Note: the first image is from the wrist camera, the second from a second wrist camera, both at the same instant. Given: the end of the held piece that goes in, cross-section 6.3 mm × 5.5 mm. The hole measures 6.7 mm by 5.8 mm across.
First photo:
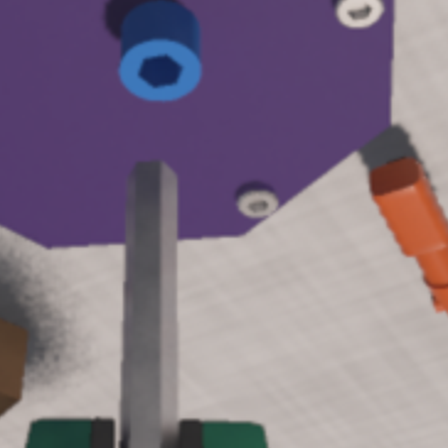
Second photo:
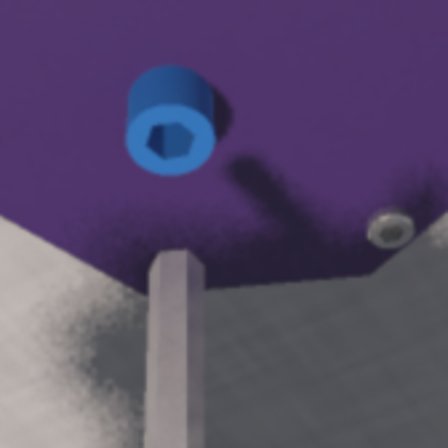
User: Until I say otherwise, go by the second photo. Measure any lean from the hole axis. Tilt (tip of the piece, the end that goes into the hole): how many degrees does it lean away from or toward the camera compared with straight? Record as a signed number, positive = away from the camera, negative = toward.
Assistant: -2°
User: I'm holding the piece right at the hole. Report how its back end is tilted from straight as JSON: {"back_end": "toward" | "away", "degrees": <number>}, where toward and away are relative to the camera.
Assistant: {"back_end": "away", "degrees": 2}
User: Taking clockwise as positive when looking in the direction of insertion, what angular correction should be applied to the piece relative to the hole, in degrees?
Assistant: -7°
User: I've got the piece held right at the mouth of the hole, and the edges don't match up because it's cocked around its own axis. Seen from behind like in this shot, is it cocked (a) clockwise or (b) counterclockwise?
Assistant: a
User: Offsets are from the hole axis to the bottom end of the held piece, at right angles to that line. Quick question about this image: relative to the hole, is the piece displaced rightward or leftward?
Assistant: It's displaced rightward.
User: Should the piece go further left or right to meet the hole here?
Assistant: left
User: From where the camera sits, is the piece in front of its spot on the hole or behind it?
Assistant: behind
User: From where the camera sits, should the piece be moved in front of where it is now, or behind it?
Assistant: in front
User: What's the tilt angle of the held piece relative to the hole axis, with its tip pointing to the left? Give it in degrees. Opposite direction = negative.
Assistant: 0
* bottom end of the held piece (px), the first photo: (151, 174)
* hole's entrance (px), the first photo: (160, 71)
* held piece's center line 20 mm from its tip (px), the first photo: (150, 295)
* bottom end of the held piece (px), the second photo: (176, 265)
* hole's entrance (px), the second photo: (170, 140)
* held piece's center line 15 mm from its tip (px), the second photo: (175, 361)
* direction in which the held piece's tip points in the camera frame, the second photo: [0.03, -0.73, 0.68]
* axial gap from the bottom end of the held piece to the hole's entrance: 21.6 mm
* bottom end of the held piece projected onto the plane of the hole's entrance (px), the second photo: (176, 151)
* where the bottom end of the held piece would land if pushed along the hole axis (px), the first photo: (154, 61)
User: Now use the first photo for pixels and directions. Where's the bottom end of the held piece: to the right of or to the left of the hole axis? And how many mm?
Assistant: 0.9 mm left
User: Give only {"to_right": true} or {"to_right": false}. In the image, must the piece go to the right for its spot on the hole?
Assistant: {"to_right": true}
